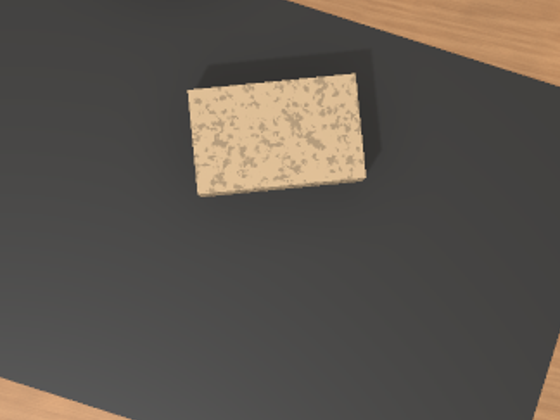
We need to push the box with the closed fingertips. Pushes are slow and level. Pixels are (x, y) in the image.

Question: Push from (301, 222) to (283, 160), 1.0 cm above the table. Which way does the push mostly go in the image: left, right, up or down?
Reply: up

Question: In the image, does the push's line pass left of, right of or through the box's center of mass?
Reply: Through it

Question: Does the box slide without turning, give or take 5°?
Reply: Yes.
